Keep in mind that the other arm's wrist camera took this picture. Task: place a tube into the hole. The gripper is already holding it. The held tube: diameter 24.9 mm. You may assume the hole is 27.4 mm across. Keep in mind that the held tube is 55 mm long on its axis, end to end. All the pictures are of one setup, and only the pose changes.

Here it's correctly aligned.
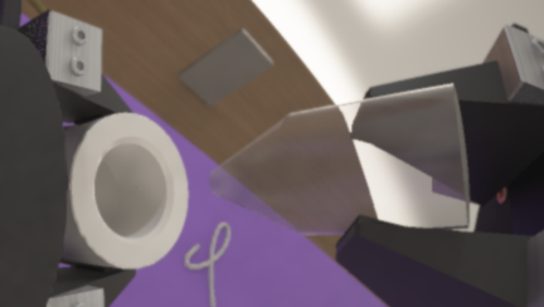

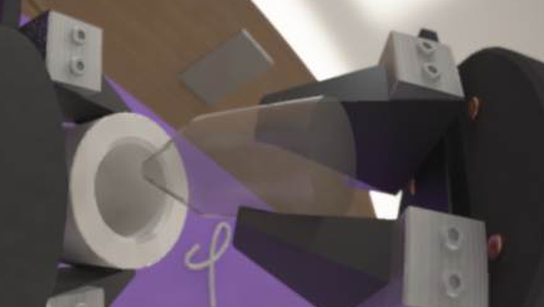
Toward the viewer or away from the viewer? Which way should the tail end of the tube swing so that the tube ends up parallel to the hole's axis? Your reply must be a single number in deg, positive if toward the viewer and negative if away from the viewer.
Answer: -2
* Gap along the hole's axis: 2.7 mm

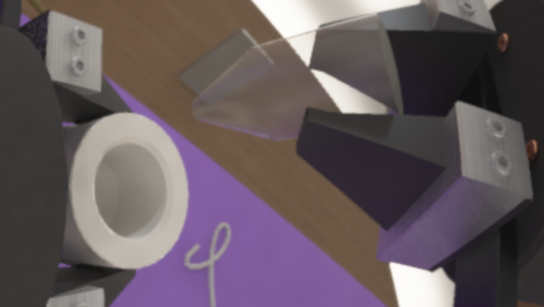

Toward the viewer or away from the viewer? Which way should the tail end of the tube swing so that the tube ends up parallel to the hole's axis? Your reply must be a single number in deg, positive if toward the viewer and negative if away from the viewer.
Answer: 5
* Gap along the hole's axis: 13.8 mm

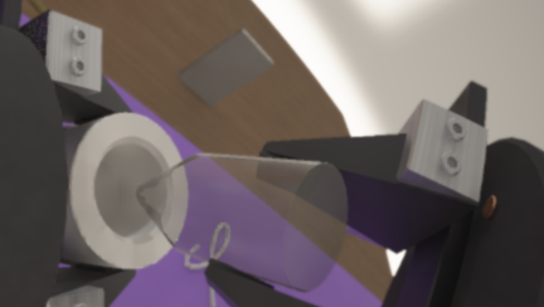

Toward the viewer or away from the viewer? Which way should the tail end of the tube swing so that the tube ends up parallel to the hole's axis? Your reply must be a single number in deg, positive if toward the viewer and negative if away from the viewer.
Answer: -7
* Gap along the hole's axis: 1.3 mm
